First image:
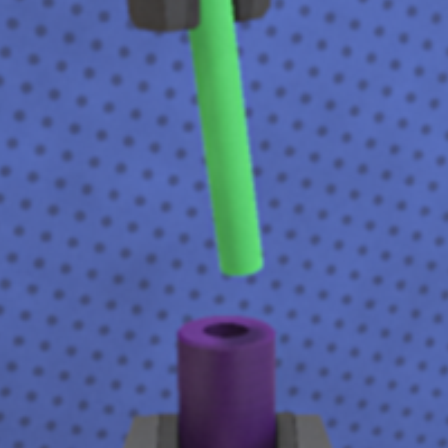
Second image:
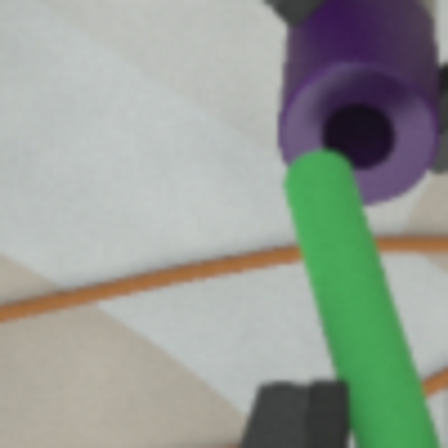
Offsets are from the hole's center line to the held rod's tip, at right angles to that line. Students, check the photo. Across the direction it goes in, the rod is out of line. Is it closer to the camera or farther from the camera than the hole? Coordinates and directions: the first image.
Farther
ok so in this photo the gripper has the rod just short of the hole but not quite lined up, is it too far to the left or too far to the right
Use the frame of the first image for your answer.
too far to the right
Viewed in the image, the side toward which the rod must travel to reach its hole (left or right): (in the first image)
Left
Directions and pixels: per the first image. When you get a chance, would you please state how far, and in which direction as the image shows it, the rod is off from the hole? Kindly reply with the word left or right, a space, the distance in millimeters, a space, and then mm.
right 1.8 mm
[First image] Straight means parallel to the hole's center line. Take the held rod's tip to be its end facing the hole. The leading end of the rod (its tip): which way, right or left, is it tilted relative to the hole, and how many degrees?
Right, 6.3°
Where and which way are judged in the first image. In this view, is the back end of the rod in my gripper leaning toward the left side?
Yes
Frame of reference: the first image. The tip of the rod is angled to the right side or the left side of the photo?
It is angled to the right side.
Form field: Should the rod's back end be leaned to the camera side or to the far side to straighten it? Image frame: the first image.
The back end should be leaned 7.4° to the far side.
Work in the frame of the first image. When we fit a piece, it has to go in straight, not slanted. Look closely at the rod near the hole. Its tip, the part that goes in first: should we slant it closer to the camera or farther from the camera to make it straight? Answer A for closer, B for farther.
A
